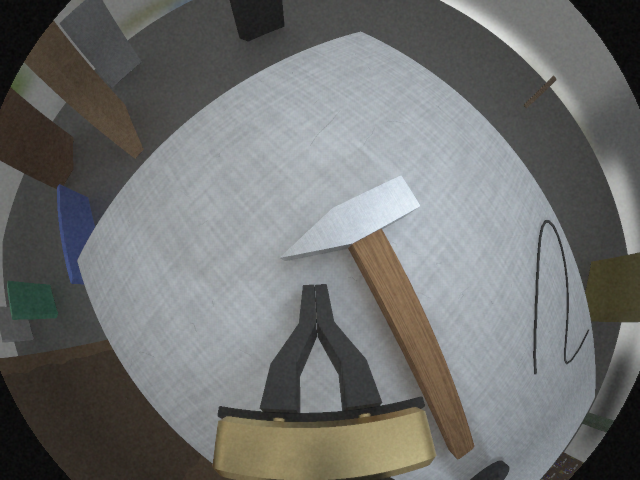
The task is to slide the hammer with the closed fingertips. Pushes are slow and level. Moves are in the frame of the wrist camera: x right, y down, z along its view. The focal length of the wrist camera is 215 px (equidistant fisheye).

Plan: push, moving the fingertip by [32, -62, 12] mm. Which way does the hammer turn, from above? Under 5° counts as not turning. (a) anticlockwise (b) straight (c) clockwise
c

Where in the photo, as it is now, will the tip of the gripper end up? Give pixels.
[359, 204]

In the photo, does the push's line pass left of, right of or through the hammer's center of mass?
Left of it

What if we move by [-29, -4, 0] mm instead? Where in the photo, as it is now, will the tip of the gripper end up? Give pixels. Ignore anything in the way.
[272, 286]

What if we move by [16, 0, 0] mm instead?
[338, 293]

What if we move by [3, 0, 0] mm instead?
[320, 293]
